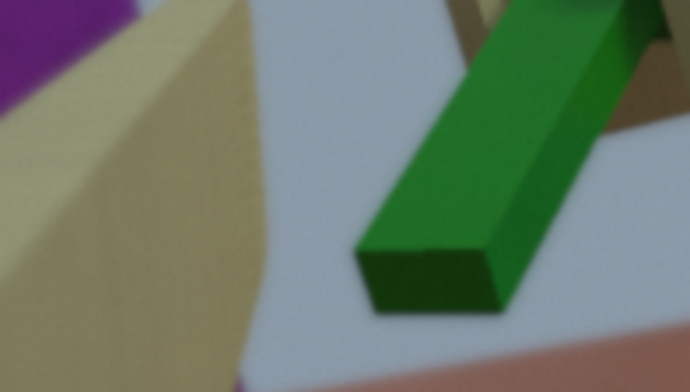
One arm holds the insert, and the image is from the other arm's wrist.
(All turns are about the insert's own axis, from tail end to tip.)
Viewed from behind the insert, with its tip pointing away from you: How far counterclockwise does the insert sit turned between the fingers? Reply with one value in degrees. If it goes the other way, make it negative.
11

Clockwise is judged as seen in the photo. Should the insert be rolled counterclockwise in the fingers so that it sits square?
yes

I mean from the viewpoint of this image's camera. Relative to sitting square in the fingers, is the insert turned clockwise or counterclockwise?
clockwise

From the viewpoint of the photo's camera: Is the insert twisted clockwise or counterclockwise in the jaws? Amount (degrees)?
11° clockwise
